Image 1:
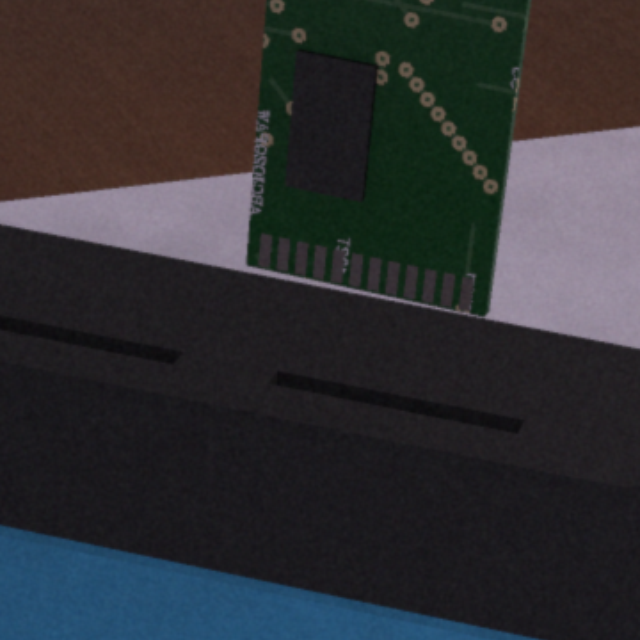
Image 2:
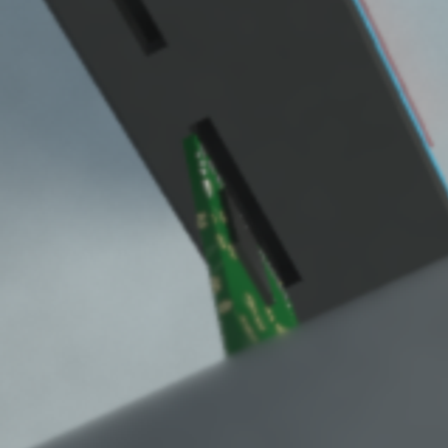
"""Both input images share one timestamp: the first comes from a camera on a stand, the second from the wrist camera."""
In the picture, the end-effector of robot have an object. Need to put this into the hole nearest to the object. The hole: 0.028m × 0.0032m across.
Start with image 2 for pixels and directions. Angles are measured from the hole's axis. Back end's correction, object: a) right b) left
b
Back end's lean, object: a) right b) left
a
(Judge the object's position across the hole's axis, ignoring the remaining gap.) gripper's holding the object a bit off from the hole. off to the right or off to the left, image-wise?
to the left
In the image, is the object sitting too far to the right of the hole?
No
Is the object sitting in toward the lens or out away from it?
in
